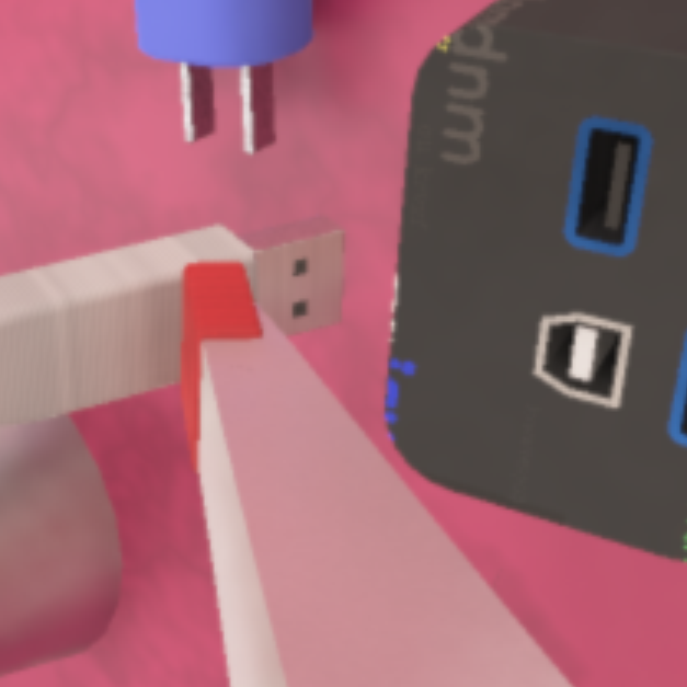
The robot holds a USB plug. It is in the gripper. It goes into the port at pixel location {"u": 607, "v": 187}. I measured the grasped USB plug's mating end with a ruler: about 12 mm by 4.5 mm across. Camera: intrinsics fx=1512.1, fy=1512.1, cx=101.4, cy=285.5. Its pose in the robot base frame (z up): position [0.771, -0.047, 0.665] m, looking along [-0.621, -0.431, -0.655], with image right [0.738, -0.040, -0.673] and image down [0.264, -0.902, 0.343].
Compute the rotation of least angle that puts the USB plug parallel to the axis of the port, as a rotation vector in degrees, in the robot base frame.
[-1, 35, 0]
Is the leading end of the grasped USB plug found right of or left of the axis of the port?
left
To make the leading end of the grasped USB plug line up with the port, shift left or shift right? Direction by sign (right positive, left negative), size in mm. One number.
26.1
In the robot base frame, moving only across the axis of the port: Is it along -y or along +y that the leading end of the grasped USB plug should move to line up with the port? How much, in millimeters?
+y, 11.0 mm
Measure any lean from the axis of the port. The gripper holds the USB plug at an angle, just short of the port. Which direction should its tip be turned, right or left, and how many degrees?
Left, 34 degrees
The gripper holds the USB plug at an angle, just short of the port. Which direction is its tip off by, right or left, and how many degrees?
Right, 34 degrees
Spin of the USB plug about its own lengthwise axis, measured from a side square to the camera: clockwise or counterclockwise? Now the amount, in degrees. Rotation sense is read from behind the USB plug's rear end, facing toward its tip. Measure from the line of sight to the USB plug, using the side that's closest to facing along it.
clockwise, 32 deg
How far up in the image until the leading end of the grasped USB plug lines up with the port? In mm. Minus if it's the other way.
12.4
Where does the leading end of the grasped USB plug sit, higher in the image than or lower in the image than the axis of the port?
lower
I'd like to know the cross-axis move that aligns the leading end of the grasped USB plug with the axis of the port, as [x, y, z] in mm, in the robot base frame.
[26.3, 11.0, -4.7]
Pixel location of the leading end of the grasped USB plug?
[334, 268]
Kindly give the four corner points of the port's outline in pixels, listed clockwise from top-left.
[590, 126], [641, 135], [623, 247], [574, 236]
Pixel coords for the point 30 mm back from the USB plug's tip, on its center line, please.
[90, 330]
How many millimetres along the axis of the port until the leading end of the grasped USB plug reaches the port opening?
10.0 mm
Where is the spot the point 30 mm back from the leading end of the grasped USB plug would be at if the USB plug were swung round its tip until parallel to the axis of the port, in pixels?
[207, 385]
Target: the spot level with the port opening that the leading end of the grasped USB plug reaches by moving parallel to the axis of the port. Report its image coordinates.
[369, 236]
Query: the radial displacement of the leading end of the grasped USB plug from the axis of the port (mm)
28.9 mm
